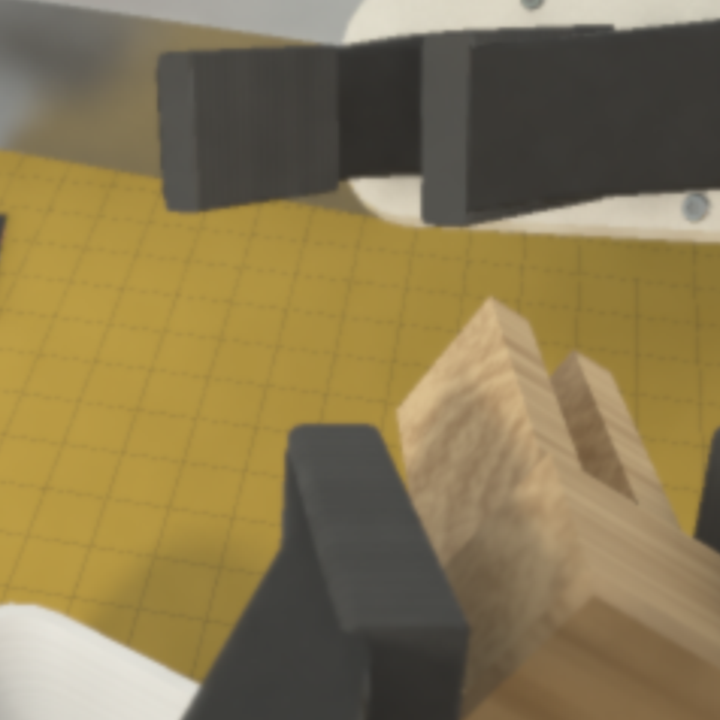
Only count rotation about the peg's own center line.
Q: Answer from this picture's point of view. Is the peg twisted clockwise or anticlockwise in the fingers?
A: clockwise
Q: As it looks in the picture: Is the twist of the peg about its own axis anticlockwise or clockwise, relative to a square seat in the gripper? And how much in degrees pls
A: clockwise, 31°
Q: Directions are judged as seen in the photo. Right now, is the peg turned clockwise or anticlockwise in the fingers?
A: clockwise
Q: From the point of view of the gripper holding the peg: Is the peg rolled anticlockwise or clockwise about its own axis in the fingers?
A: clockwise
